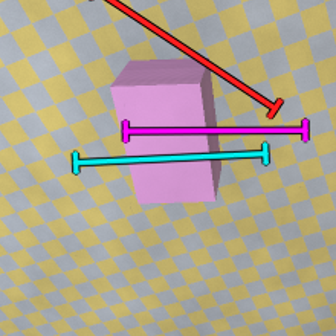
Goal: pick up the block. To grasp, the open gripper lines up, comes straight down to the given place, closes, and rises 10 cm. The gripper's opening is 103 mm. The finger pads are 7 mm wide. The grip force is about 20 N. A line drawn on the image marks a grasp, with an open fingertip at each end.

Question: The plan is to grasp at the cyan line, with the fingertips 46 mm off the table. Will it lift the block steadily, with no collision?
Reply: No
